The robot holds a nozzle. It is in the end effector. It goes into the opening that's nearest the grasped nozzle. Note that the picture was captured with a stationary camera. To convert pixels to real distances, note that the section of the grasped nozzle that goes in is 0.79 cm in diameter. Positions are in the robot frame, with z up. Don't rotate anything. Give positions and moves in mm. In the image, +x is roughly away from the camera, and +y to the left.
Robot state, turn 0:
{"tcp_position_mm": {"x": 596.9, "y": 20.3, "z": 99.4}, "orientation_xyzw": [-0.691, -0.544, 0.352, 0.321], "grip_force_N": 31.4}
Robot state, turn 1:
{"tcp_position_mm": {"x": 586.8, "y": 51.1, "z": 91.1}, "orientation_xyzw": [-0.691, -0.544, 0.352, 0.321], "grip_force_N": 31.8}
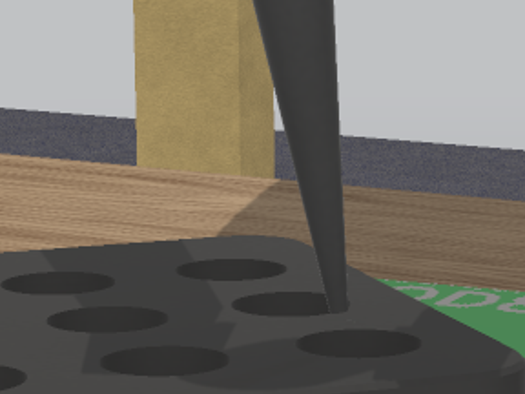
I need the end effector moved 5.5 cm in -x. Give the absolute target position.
{"x": 531.8, "y": 51.1, "z": 91.1}
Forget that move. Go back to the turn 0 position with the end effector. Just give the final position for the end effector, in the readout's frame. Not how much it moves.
{"x": 596.9, "y": 20.3, "z": 99.4}
